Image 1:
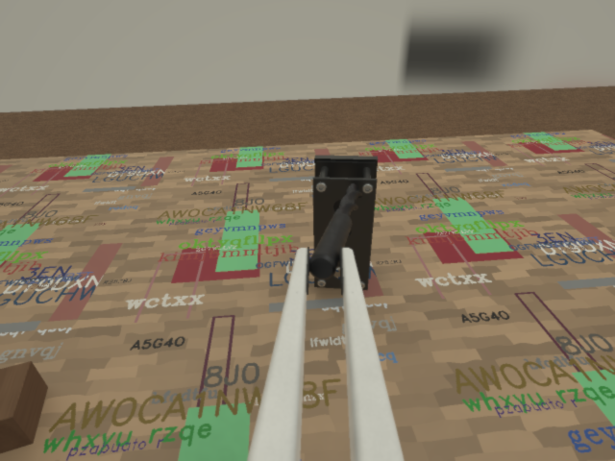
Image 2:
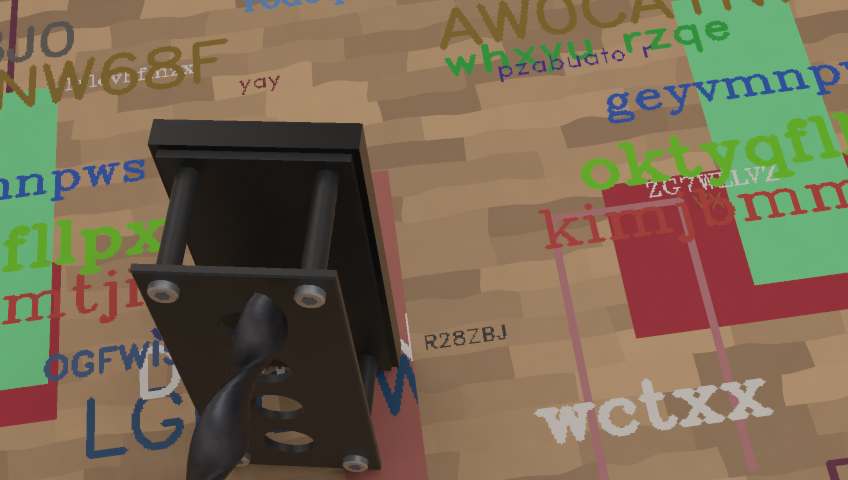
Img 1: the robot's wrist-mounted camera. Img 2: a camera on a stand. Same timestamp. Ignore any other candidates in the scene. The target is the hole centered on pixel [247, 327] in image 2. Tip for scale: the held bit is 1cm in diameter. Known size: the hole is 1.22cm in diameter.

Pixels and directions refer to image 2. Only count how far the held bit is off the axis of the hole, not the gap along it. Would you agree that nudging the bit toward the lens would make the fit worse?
Yes
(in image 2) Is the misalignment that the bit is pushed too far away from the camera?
No
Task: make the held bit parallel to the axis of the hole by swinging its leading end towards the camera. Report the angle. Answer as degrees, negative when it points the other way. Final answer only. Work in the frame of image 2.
10
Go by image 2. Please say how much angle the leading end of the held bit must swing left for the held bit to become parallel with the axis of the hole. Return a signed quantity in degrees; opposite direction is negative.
9
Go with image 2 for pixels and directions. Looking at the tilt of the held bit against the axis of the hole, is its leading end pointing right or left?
right
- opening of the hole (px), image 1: (342, 207)
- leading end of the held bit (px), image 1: (355, 190)
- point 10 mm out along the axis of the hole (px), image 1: (342, 215)
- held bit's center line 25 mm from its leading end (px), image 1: (350, 202)
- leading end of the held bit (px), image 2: (270, 309)
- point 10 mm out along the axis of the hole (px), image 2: (240, 372)
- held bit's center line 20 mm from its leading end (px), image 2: (239, 391)
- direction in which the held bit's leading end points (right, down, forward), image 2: [0.20, -0.71, 0.68]
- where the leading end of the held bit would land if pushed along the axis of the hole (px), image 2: (273, 292)
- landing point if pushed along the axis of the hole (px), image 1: (355, 188)
